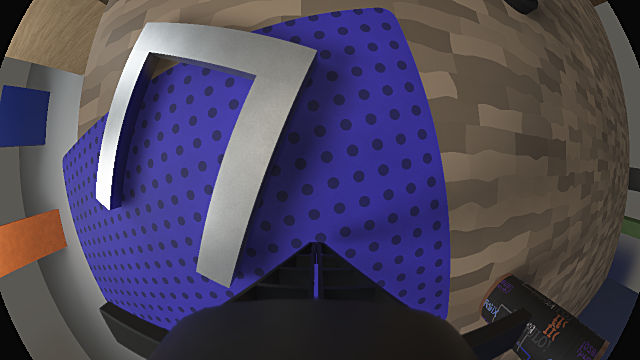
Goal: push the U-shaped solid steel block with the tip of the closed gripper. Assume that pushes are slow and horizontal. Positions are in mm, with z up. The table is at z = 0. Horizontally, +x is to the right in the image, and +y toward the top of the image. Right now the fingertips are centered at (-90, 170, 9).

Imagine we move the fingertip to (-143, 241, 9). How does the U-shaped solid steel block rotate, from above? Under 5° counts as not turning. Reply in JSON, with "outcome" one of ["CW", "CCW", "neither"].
{"outcome": "CCW"}
